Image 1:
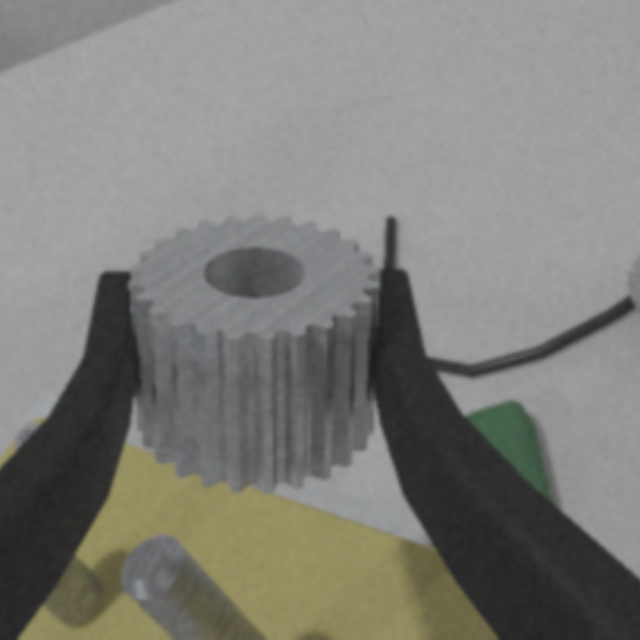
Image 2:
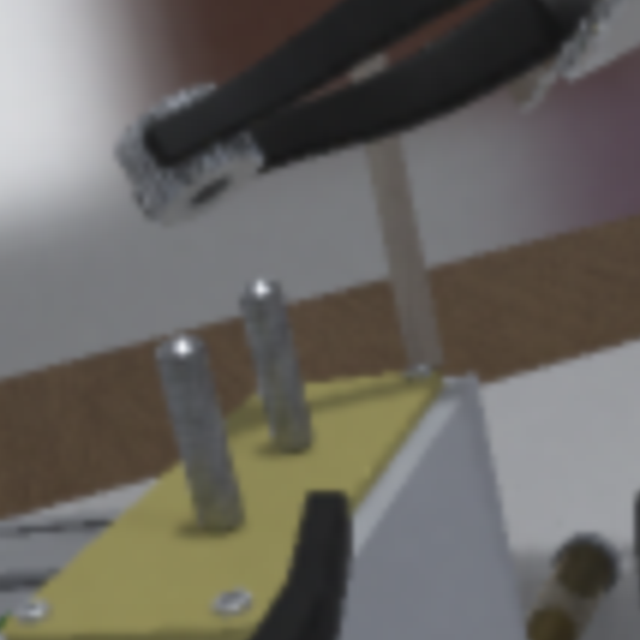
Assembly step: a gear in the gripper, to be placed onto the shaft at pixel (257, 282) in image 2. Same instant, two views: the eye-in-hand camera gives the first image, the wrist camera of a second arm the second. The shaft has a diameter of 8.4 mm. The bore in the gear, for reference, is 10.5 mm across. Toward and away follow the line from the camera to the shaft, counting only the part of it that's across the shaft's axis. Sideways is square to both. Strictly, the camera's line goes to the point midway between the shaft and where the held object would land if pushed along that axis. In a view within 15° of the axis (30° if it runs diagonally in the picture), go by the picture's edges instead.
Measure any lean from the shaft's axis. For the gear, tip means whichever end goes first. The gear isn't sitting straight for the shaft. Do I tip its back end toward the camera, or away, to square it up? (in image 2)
Toward
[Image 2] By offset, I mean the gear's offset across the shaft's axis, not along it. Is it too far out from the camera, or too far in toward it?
Too far out from the camera, 22.3 mm.
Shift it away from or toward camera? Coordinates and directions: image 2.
Toward
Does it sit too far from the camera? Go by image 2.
Yes.
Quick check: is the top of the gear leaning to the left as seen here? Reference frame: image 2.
Yes.
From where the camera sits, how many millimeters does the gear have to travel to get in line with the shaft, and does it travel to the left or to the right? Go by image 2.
5.3 mm, to the right
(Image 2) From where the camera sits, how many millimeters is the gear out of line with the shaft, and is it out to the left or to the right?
5.3 mm, to the left
